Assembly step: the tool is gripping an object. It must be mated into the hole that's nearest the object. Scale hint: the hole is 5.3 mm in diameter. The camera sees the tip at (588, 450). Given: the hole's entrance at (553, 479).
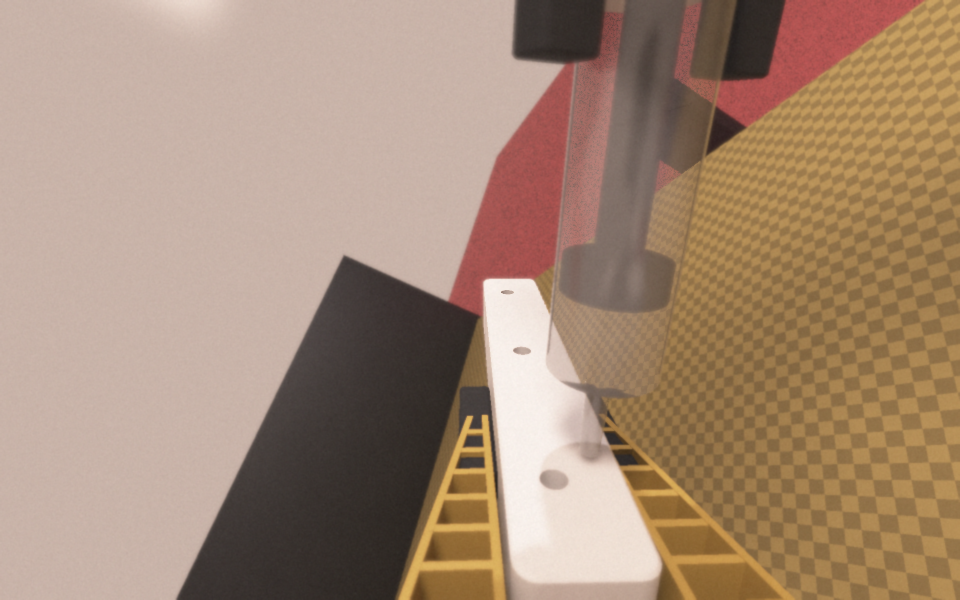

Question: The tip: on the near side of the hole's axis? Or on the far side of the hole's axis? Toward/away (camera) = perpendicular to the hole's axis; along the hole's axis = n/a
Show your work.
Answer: Tip at (588, 450), hole at (553, 479)
Gap along the axis ≈ 2.1 mm
Pushed straight in, it lands at (588, 459)
Its miss has a component of 24.9 px to the far side
Scale that way ≈ 3.61 px/mm
Offset = 24.9 / 3.61 = 6.9 mm
Answer: Far side
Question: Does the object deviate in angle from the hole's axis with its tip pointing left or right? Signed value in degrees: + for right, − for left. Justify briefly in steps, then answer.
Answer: Tip at (588, 450)
50 mm back along its center line: (628, 183)
If it were straight, that would be at (613, 182)
The difference has a component of 14.6 px right
At about 6.77 px/mm, that's 14.6 / 6.77 = 2.2 mm
Its back end leans asin(2.2 / 50) = 3° that way, so its tip points left
Answer: -3
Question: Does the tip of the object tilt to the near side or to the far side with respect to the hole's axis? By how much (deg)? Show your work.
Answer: Tip at (588, 450)
50 mm back along its center line: (628, 183)
If it were straight, that would be at (613, 182)
The difference has a component of 0.6 px to the near side
At about 0.68 px/mm, that's 0.6 / 0.68 = 0.9 mm
Its back end leans asin(0.9 / 50) = 1° that way, so its tip points to the far side
Answer: Far side, 1 degree
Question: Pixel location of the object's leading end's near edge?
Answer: (588, 457)
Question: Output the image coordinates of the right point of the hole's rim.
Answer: (568, 481)
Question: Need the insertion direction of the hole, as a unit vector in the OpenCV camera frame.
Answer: [0.00, 0.95, 0.32]
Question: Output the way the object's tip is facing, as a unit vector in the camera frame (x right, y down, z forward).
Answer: [-0.04, 0.94, 0.35]
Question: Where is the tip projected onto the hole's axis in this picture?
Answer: (554, 470)
